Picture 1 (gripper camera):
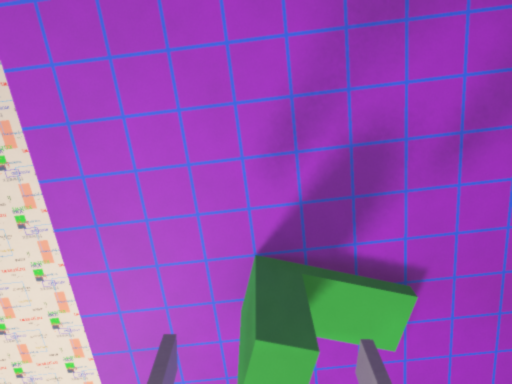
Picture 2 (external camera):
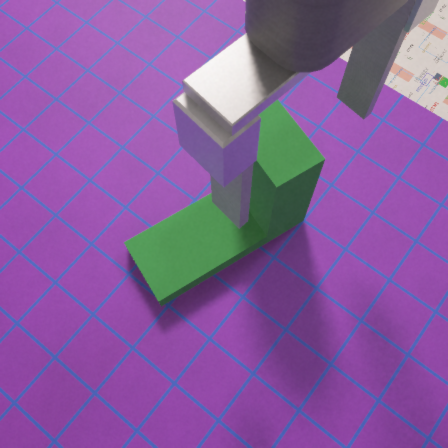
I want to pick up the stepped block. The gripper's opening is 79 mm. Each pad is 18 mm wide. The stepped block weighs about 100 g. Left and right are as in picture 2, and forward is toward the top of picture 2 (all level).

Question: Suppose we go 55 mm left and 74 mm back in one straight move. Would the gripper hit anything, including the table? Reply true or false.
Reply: true
